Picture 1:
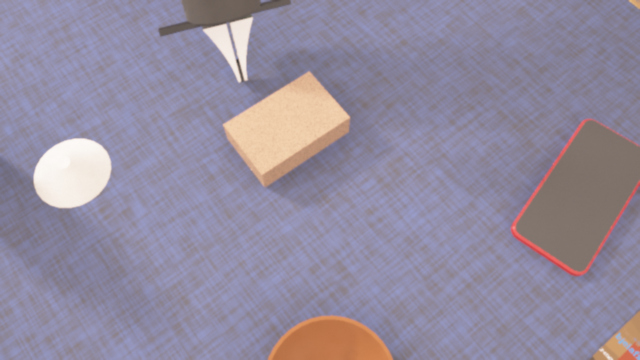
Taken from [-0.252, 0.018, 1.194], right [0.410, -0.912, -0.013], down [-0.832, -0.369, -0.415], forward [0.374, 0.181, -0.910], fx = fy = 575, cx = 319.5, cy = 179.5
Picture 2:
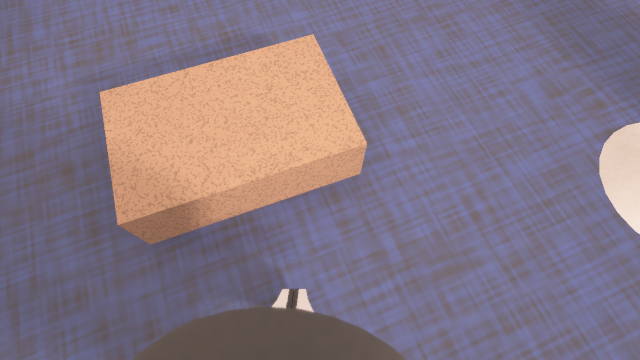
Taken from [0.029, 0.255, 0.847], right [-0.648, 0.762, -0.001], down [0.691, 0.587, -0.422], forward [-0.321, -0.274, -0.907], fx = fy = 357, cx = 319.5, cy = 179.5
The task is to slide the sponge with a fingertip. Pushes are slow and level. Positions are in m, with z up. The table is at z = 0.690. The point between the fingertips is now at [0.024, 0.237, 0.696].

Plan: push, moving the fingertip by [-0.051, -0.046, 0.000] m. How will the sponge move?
It slides, and turns counterclockwise by about 20° (seen from above).
